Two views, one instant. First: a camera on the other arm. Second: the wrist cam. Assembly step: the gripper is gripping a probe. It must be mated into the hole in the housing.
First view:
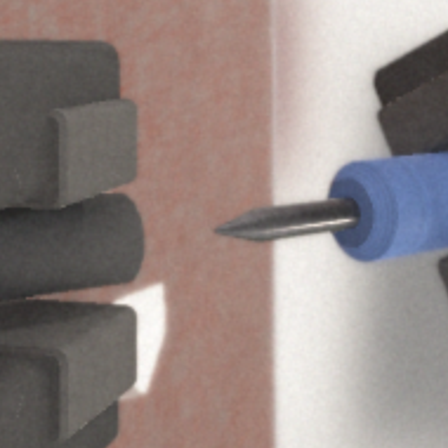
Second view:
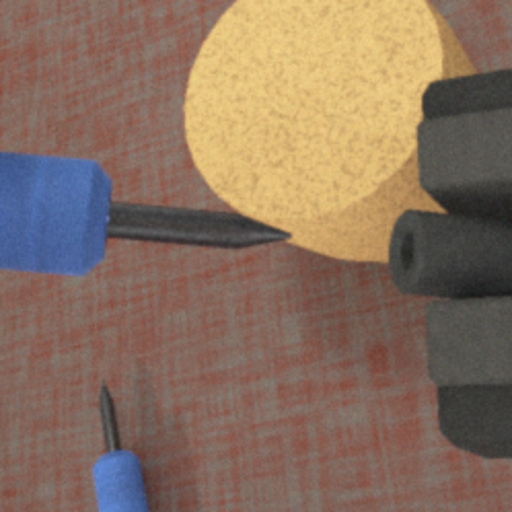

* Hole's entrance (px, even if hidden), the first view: (126, 237)
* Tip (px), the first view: (214, 231)
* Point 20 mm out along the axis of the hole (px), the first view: (296, 218)
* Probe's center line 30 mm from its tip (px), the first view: (406, 205)
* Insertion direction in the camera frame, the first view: [-0.81, 0.02, -0.59]
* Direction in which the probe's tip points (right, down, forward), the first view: [-0.72, 0.01, -0.70]
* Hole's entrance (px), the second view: (403, 250)
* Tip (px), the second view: (291, 236)
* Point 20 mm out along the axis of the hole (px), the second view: (223, 229)
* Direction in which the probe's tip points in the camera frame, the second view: [0.99, 0.10, 0.05]
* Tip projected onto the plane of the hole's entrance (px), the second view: (391, 248)
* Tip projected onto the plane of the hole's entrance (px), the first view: (113, 242)

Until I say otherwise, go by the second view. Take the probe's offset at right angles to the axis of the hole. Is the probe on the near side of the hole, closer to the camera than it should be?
No

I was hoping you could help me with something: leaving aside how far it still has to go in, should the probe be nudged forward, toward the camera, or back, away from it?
forward

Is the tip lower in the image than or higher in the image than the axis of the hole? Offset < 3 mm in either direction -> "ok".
ok

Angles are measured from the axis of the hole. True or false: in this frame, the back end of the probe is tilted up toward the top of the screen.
False

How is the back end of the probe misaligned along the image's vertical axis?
Tilted down

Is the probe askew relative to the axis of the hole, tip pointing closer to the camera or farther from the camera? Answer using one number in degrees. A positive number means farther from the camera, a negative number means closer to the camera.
-8

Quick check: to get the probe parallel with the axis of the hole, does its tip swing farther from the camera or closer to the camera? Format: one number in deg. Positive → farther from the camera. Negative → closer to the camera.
8

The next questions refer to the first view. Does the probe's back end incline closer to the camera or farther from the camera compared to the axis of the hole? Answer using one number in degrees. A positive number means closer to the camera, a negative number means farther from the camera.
-8

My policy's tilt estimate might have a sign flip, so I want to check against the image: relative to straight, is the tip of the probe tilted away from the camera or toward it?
The tip is tilted toward the camera.
